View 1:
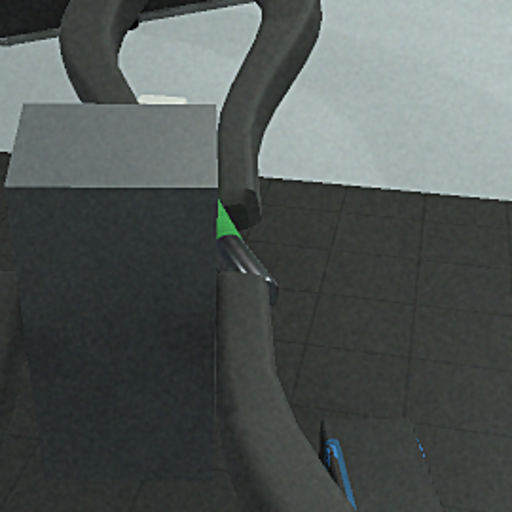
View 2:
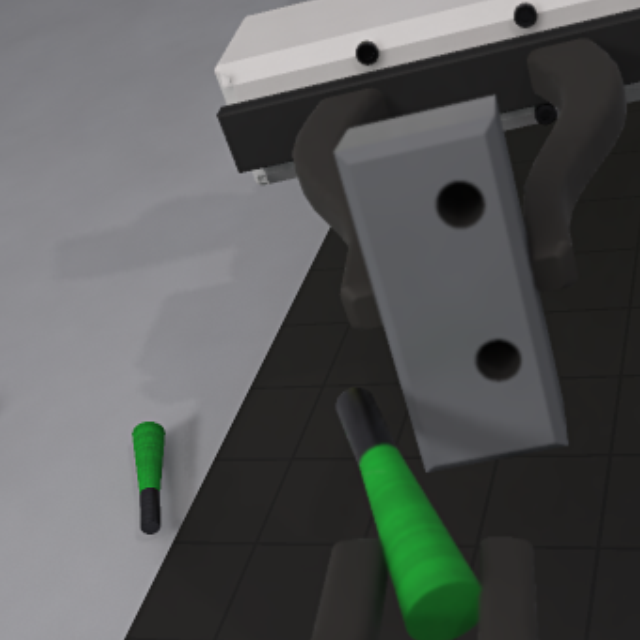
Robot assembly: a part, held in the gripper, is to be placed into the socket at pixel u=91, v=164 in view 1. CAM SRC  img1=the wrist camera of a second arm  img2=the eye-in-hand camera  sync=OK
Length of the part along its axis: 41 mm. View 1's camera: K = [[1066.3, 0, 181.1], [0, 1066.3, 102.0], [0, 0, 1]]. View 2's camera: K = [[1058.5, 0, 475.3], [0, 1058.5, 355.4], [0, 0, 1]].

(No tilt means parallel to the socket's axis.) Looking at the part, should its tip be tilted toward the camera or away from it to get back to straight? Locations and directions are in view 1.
away

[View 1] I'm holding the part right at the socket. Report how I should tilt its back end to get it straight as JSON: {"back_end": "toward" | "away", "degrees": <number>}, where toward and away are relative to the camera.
{"back_end": "toward", "degrees": 17}

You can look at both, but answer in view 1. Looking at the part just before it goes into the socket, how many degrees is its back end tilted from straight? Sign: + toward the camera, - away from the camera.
-17°

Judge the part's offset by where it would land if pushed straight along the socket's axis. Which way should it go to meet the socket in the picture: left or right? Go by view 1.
Left

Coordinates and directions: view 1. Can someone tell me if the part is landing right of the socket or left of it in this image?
It's landing right of it.

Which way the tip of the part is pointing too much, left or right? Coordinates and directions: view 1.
It points too much to the right.

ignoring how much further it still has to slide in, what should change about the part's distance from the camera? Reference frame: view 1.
make it closer

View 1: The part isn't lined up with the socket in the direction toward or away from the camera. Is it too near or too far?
Too far
